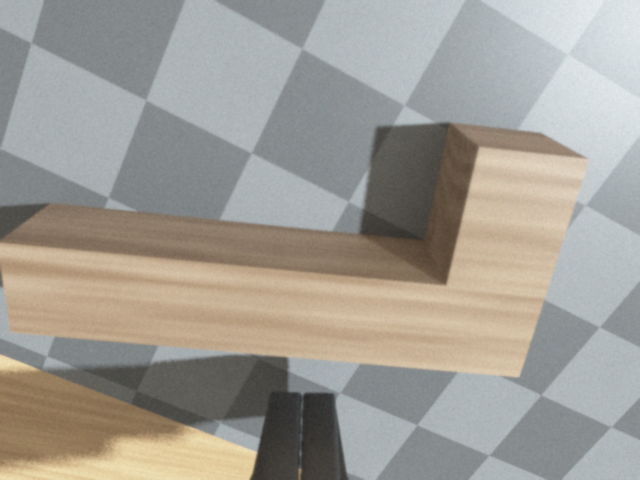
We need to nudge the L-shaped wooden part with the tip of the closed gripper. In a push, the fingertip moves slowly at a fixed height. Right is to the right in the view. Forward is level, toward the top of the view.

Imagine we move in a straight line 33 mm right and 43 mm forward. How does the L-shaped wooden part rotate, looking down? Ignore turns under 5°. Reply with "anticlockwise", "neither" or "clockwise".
anticlockwise
